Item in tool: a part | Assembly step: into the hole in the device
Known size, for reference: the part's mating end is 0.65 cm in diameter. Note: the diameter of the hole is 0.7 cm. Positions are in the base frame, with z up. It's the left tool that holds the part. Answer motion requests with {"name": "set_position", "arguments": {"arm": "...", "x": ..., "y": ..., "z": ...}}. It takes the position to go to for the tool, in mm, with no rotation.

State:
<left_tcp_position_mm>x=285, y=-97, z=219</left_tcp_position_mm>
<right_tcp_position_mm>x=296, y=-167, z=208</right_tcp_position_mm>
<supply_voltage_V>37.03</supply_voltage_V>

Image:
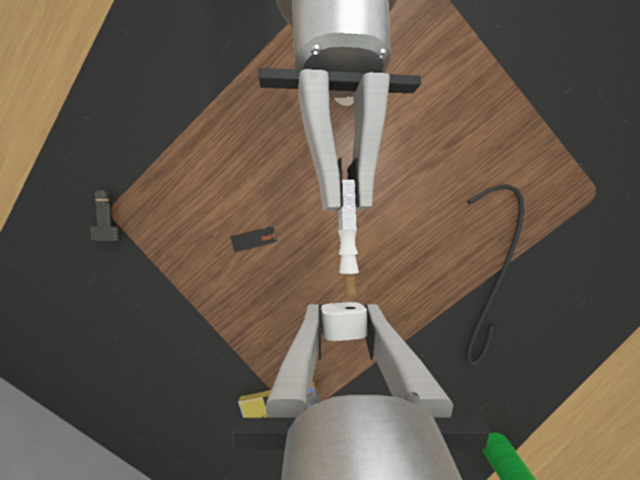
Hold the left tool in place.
{"name": "set_position", "arguments": {"arm": "left", "x": 285, "y": -97, "z": 219}}
